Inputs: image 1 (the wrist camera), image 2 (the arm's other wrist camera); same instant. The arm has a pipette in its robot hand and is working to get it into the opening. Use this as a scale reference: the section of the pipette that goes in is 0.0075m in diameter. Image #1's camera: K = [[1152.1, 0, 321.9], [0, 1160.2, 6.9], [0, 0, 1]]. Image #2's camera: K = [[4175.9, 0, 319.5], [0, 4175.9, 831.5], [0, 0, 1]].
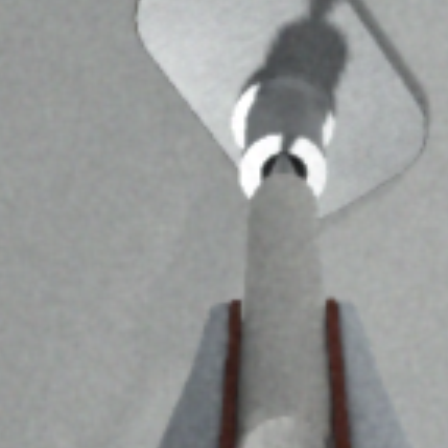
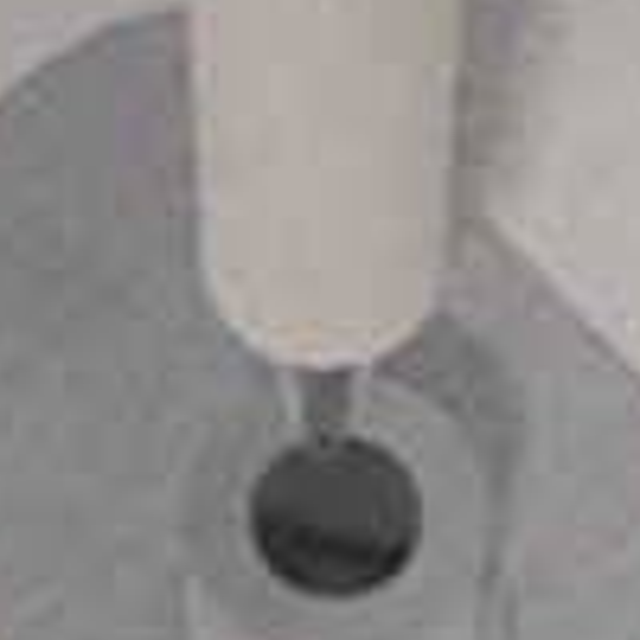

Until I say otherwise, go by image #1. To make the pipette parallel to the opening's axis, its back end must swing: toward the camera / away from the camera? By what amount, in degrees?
Away, 5°

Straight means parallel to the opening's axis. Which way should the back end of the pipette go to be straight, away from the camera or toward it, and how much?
Away from the camera, 5 degrees.

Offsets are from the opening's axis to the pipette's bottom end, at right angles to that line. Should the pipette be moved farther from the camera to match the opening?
Yes

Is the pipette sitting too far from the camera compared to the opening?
No

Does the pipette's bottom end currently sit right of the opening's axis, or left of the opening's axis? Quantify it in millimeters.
0 mm
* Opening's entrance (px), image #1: [283, 173]
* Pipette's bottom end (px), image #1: [282, 156]
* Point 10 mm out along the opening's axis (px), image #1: [283, 202]
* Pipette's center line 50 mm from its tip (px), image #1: [283, 300]
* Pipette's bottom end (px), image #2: [323, 449]
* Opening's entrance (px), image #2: [336, 516]
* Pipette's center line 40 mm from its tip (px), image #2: [324, 24]
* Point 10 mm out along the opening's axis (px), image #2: [339, 446]
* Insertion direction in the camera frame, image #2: [-0.01, 0.25, 0.97]
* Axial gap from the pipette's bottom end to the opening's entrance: 0 mm
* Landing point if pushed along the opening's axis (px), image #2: [323, 450]
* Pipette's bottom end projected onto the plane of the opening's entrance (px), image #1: [282, 155]

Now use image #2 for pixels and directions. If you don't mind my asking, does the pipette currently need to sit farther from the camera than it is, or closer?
closer
